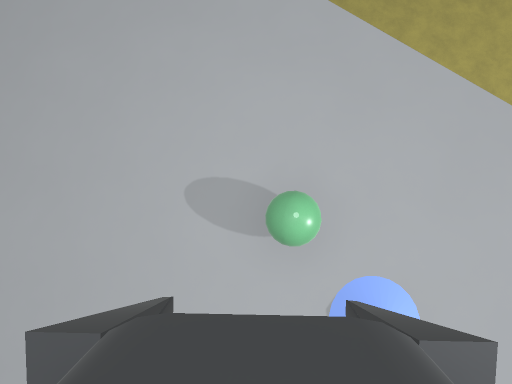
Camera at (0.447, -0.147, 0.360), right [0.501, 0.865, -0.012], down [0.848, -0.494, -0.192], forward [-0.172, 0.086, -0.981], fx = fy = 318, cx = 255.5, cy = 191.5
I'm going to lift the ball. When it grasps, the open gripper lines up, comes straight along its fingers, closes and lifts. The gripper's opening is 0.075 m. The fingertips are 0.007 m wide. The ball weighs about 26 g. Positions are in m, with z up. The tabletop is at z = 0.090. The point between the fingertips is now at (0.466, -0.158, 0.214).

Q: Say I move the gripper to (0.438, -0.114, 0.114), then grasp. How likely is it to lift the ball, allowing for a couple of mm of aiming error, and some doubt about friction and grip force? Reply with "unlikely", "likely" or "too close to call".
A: likely

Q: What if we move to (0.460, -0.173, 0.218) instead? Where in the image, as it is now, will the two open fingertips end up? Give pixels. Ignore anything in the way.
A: (132, 312) and (309, 316)

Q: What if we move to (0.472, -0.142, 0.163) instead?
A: (223, 285) and (350, 288)

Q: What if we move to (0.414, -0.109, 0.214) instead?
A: (214, 151) and (371, 153)

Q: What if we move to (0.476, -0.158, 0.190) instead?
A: (195, 314) and (343, 317)
